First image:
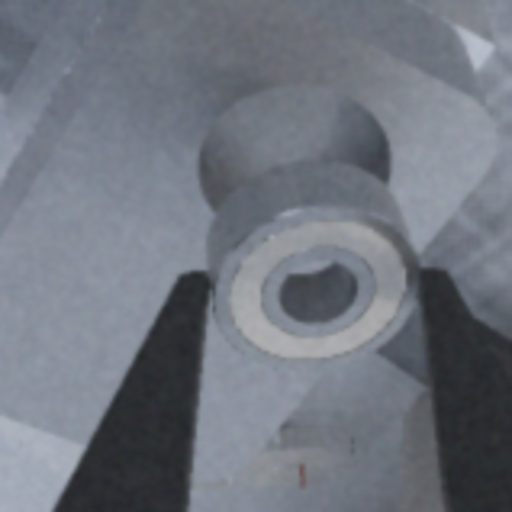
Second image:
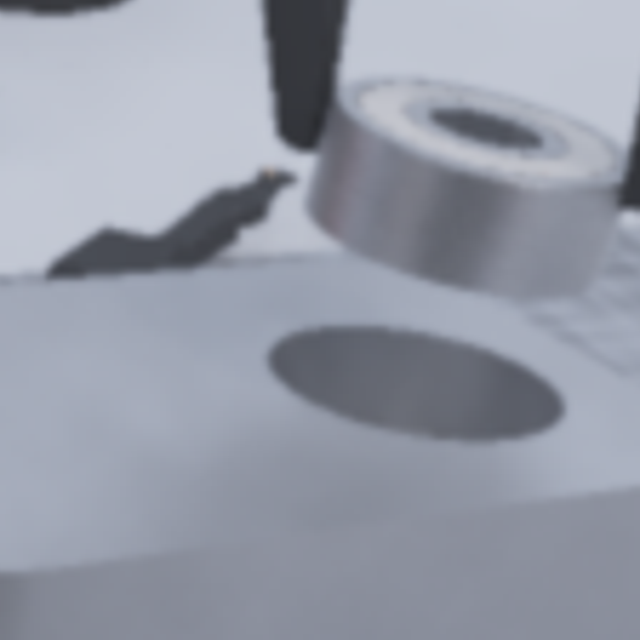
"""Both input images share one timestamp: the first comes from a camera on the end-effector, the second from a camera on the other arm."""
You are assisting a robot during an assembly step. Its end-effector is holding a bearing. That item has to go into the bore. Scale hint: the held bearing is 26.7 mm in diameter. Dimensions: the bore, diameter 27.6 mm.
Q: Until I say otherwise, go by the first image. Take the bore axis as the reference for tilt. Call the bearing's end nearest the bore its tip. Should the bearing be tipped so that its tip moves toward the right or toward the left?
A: Its tip should move toward the right.
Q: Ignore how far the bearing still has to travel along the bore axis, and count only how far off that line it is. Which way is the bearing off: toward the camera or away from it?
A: Away from the camera, 2.0 mm.
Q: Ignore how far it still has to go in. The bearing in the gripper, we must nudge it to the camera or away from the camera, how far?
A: To the camera, 2.0 mm.
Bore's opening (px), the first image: x=295, y=168
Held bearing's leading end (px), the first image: x=306, y=243
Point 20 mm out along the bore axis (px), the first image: x=304, y=257
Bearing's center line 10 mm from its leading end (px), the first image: x=318, y=292
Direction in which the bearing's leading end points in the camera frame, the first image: [-0.17, -0.50, 0.85]
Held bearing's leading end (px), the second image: x=449, y=236
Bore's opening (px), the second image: x=414, y=380
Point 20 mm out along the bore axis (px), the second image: x=464, y=172
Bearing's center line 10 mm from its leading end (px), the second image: x=486, y=129
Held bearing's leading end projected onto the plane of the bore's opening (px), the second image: x=412, y=387
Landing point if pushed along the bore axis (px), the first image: x=299, y=180
